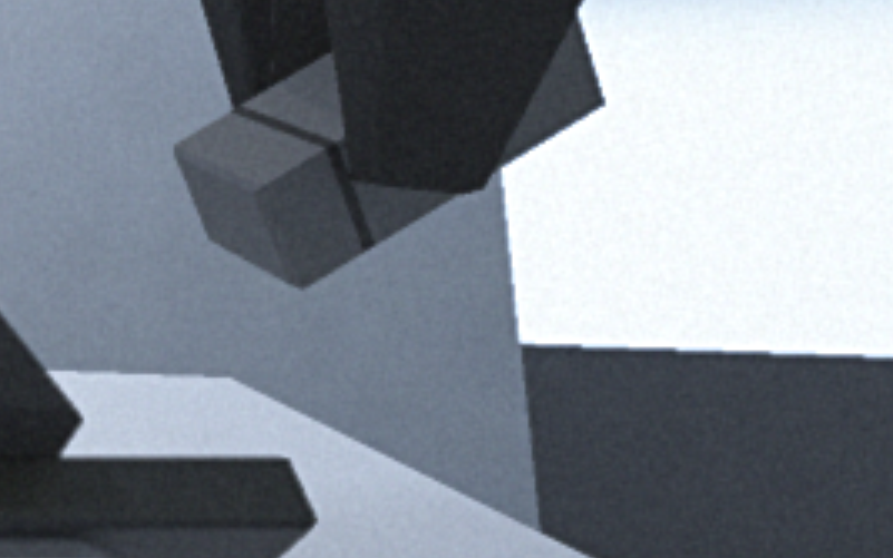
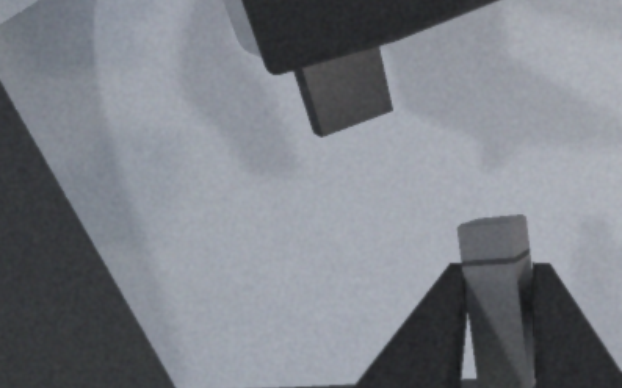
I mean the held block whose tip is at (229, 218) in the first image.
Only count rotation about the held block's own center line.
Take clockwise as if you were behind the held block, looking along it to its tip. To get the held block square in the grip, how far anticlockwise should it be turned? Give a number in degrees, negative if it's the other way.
-17
